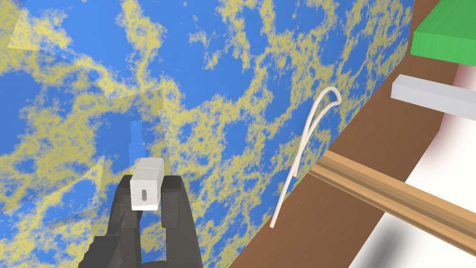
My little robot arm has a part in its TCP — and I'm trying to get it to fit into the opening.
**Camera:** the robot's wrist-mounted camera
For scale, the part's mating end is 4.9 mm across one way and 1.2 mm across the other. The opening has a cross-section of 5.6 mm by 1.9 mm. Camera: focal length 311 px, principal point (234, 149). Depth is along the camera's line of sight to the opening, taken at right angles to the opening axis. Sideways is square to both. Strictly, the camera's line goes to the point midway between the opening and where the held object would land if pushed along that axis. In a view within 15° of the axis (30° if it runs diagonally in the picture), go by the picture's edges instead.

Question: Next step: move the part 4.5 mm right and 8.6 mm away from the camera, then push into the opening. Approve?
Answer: Not yet. That move goes the wrong way. Tilt the part's rear end 2 degrees away from the camera, pivoting on its tip. Move the part 4.5 mm right and 8.6 mm towards the camera. Then push it straight in.

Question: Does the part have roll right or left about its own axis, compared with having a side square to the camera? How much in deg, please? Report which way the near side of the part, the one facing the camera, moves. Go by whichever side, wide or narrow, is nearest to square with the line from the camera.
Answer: left, 25 degrees
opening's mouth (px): (144, 195)
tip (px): (123, 218)
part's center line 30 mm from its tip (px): (100, 266)
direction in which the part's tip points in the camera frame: [-0.09, -0.31, 0.95]
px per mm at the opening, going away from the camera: 2.0
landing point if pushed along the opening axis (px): (127, 208)
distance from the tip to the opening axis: 9.7 mm
